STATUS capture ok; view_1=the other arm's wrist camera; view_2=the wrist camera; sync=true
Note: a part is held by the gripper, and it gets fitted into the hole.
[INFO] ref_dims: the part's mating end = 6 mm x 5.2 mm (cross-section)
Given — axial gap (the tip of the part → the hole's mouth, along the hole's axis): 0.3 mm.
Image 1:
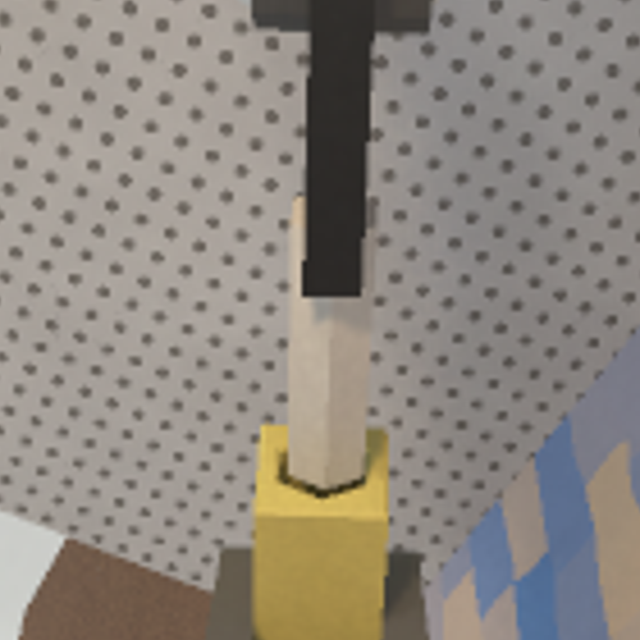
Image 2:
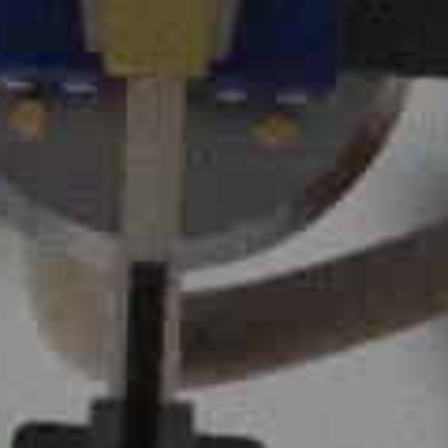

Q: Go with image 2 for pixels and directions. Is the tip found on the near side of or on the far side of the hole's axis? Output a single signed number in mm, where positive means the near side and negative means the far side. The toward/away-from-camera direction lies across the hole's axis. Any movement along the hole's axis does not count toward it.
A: -0.2
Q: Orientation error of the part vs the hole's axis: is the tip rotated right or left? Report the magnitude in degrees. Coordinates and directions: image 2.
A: 0°
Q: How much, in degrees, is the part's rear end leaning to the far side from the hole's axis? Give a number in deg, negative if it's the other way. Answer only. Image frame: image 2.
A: 0
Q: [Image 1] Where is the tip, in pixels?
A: (325, 463)
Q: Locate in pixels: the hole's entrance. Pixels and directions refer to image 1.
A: (322, 465)
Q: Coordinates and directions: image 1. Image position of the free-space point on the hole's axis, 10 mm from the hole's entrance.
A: (326, 343)
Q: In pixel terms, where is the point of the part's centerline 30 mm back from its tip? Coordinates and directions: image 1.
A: (340, 39)
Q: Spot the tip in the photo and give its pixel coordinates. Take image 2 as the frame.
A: (157, 79)
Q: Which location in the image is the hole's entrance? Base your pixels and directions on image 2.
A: (155, 75)
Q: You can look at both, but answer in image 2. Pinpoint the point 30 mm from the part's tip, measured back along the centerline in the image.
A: (142, 397)
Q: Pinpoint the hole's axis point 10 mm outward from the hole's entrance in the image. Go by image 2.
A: (150, 186)
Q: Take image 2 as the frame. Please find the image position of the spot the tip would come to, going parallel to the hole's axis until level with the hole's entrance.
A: (157, 75)
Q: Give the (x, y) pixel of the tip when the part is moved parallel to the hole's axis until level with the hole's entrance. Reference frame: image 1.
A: (325, 467)
